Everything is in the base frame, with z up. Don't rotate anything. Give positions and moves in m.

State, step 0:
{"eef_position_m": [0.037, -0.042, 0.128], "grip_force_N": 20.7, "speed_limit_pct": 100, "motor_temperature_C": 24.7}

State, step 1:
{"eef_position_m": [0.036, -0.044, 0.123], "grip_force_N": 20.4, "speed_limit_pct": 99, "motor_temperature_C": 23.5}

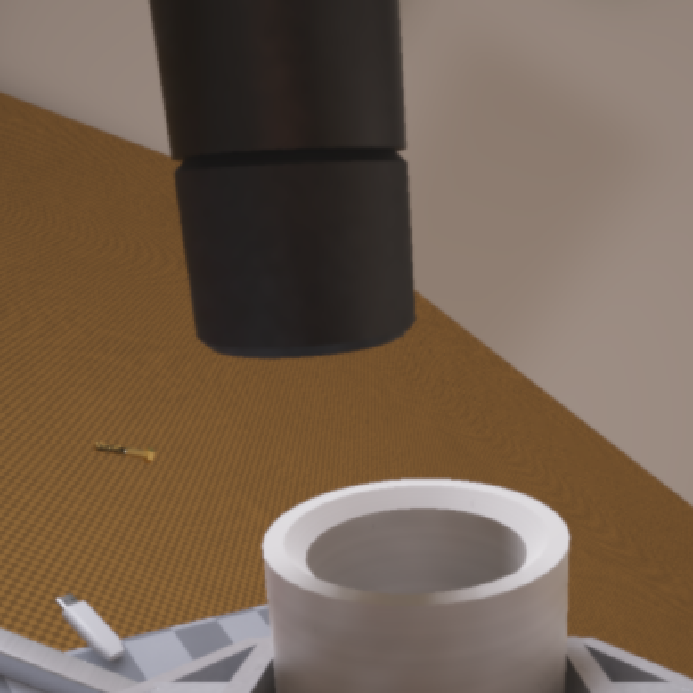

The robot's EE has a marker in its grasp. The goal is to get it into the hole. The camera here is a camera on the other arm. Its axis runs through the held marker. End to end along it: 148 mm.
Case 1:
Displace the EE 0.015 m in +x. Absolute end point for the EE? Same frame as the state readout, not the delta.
[0.051, -0.044, 0.123]
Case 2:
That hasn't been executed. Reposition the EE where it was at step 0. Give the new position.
[0.037, -0.042, 0.128]
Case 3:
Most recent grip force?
20.4 N
